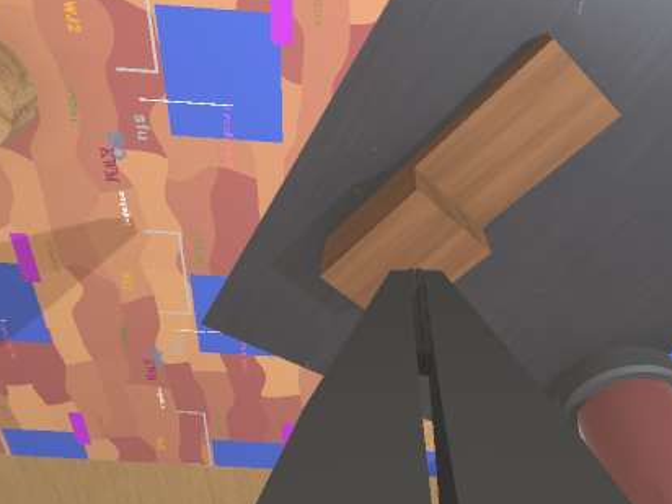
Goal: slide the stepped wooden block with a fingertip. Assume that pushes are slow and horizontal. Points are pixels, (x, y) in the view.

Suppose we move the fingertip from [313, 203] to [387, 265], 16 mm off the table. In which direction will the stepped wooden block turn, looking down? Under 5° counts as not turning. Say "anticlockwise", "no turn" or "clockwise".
anticlockwise
